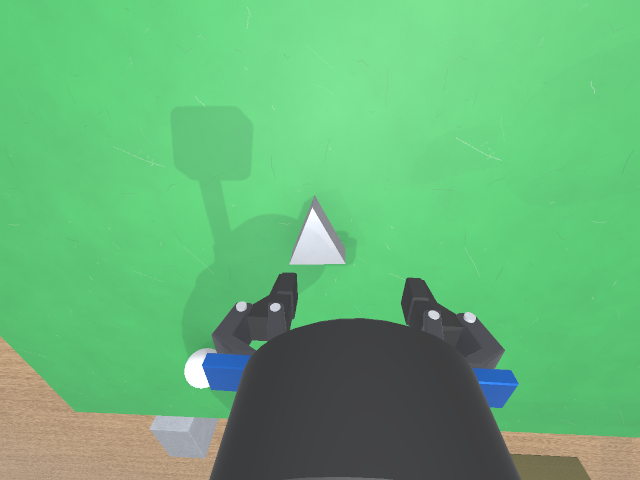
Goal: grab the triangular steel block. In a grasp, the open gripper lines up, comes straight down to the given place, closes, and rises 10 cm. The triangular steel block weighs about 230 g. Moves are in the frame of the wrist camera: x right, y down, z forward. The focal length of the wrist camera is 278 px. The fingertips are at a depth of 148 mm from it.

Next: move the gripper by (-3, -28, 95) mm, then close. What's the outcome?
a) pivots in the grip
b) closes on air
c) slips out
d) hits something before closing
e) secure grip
d

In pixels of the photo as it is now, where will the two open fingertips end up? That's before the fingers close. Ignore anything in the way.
(302, 236) and (366, 238)

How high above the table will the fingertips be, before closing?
2 mm

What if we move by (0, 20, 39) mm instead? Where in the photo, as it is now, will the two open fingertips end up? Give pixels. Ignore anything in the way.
(302, 305) and (385, 309)

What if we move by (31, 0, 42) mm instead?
(347, 276) and (430, 279)
